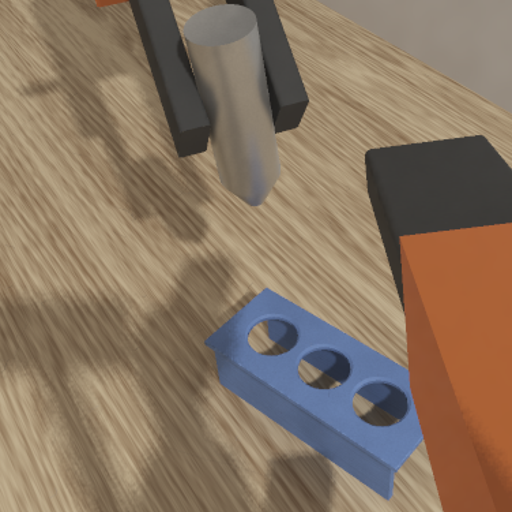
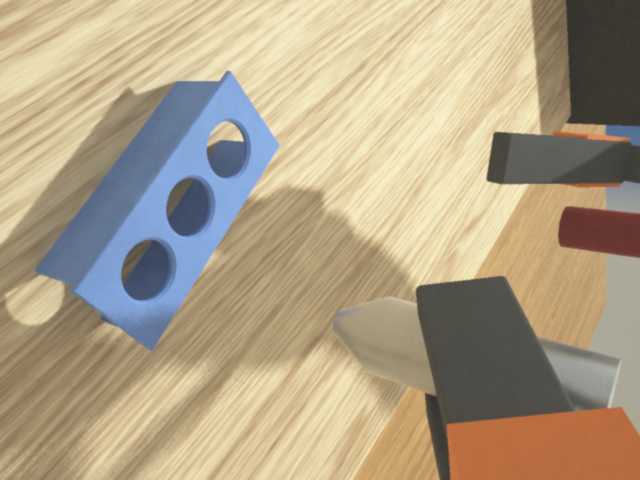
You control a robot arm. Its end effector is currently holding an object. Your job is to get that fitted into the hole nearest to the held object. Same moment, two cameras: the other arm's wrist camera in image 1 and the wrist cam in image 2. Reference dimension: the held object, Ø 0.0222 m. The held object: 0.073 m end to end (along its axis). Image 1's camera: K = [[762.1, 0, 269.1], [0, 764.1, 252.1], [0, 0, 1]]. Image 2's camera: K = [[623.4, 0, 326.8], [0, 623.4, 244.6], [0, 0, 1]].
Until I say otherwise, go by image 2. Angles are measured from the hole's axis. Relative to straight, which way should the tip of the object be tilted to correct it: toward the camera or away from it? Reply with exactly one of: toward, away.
away
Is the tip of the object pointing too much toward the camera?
Yes
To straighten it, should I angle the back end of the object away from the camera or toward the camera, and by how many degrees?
Toward the camera, 6 degrees
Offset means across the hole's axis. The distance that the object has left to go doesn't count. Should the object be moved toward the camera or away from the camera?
toward the camera
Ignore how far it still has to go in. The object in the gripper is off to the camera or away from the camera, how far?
Away from the camera, 4 mm.
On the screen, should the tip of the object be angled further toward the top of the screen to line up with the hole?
No
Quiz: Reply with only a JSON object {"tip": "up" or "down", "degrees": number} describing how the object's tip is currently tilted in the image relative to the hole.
{"tip": "up", "degrees": 2}
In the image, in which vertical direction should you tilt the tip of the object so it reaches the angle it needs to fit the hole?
Down
